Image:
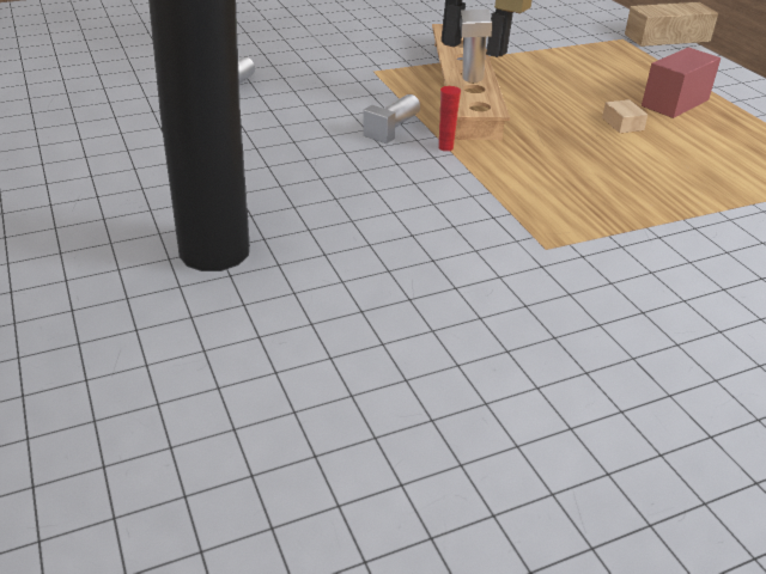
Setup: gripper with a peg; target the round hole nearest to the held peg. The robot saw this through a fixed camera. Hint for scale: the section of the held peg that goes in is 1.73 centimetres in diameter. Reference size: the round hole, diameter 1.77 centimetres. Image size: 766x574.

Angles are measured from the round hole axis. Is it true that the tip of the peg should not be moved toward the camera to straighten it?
No
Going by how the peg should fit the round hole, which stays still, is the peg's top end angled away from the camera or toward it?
The top end is angled 6 degrees toward the camera.
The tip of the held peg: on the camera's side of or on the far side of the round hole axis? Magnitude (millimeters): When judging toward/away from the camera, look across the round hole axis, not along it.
Unclear from this view: somewhere between 9.0 mm to the camera's side and 2.0 mm to the far side. I'd look again from closer, or from another side.
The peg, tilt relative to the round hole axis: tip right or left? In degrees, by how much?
Right, 3°
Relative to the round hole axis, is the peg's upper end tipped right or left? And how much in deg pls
Left, 3°
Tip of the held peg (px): (472, 79)
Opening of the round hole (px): (474, 88)
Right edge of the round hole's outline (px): (485, 89)
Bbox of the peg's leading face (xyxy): [464, 75, 481, 83]
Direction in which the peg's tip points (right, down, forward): [0.04, 0.73, 0.68]
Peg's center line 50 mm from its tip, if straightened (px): (479, 16)
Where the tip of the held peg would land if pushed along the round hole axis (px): (471, 90)
